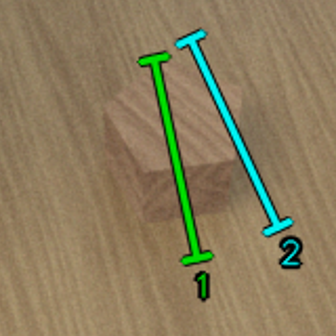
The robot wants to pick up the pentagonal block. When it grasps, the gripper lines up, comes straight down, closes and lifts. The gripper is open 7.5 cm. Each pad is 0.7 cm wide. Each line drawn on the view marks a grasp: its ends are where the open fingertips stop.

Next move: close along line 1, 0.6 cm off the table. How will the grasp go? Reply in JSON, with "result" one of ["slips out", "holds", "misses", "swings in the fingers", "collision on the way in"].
{"result": "holds"}
